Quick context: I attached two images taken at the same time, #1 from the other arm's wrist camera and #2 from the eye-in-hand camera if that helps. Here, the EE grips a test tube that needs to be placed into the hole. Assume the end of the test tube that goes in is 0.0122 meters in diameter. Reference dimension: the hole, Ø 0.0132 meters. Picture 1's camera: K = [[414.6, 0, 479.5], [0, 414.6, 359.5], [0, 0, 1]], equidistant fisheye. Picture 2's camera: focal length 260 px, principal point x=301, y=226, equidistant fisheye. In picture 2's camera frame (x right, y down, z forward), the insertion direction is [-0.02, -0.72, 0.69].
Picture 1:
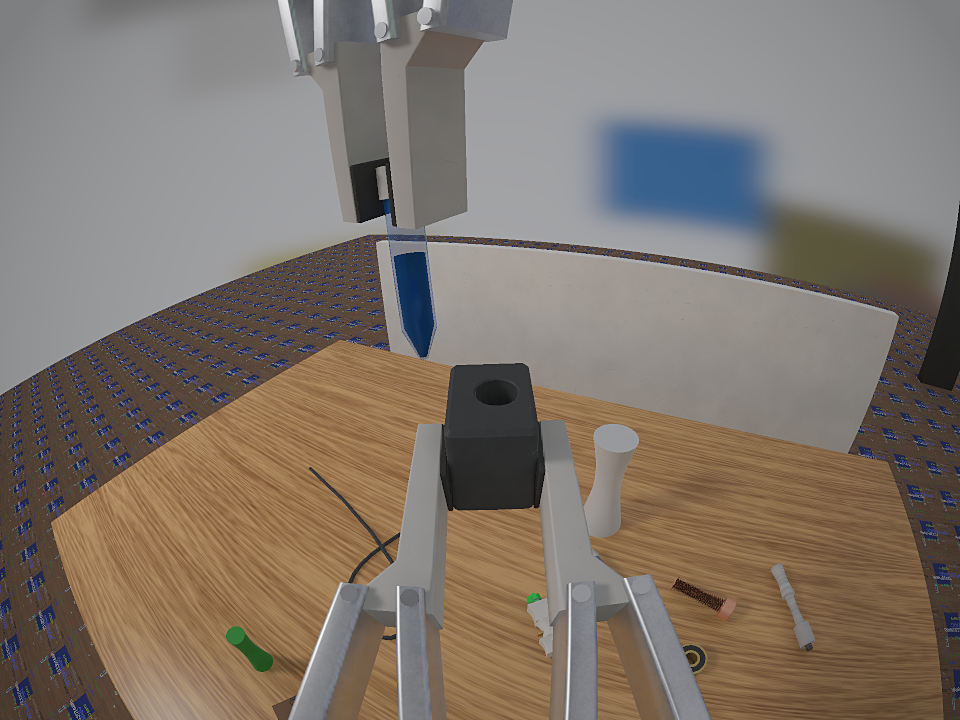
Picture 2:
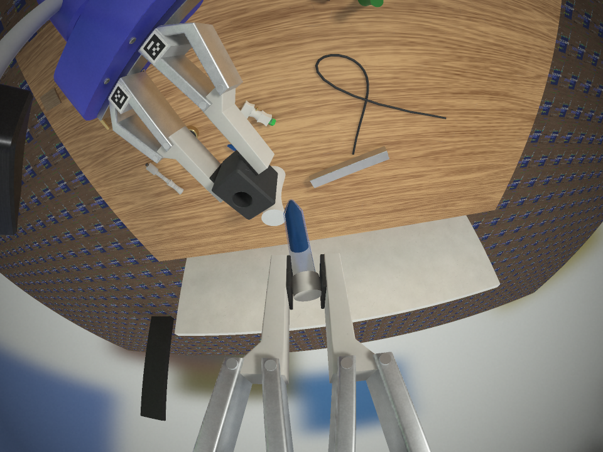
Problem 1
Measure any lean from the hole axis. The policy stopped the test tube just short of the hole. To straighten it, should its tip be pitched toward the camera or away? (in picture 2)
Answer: Its tip should be pitched away from the camera.

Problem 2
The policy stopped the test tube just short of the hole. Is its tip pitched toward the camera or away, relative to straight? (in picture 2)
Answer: Its tip is pitched toward the camera.

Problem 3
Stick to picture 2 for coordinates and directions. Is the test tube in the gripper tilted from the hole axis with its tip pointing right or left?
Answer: left
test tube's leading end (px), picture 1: x=423, y=358
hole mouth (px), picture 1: x=496, y=391
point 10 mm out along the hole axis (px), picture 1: x=496, y=363
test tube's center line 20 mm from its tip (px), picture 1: x=415, y=302
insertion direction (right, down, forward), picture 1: [0.04, 0.85, 0.53]
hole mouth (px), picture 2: x=242, y=200
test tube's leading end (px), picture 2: x=290, y=200
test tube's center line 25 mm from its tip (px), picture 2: x=296, y=231
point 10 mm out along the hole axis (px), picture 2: x=239, y=210
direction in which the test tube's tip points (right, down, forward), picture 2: [-0.16, -0.78, 0.61]
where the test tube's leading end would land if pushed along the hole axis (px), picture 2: x=290, y=200
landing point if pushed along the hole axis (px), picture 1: x=424, y=359

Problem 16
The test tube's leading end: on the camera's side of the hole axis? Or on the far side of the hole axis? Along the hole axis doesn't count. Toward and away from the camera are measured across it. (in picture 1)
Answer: far side
